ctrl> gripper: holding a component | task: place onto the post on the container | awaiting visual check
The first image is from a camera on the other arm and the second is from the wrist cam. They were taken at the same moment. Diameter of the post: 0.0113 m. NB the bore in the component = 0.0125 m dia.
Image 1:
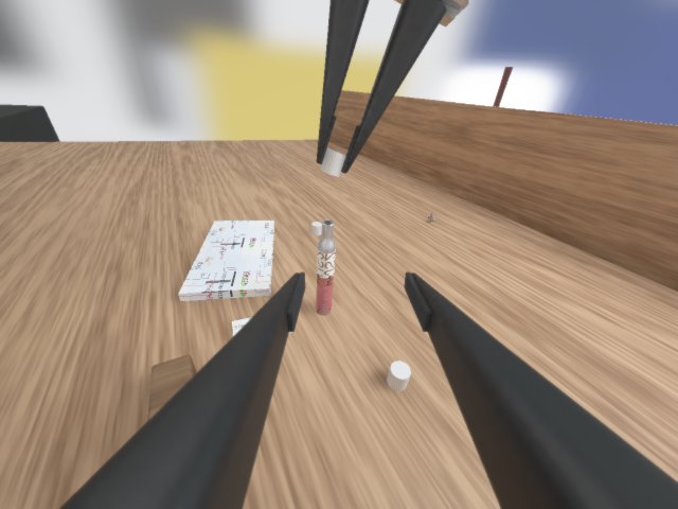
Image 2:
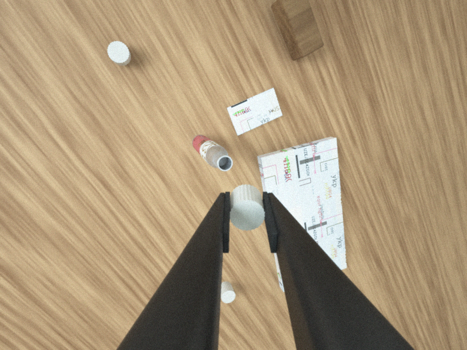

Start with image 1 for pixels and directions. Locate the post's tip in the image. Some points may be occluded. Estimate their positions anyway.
(328, 222)

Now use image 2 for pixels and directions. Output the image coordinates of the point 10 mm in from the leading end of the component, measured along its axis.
(246, 207)

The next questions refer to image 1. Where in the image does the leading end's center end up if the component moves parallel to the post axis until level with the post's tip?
(327, 217)

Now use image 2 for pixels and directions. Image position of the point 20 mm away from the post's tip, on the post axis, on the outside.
(232, 169)

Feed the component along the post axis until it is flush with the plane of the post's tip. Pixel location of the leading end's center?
(226, 179)

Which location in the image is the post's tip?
(225, 163)

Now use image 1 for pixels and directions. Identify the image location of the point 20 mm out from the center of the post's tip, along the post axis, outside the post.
(329, 202)

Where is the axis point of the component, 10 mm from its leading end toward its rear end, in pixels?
(333, 161)

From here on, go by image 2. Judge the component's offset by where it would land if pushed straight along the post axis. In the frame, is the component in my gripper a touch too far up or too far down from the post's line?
down

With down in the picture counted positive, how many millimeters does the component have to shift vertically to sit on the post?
-11.4 mm

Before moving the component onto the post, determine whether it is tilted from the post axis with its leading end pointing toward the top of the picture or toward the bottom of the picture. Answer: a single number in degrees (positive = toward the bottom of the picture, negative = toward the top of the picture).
-8

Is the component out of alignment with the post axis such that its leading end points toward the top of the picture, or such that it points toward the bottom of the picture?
up

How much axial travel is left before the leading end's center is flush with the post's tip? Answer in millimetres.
42.3 mm

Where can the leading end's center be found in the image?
(245, 198)

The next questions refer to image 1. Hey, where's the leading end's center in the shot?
(329, 172)

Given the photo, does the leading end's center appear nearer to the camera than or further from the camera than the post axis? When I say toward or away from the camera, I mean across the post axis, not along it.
further

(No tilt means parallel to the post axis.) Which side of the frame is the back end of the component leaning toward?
Right

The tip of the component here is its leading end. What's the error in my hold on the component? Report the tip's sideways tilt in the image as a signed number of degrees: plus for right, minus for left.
-16°
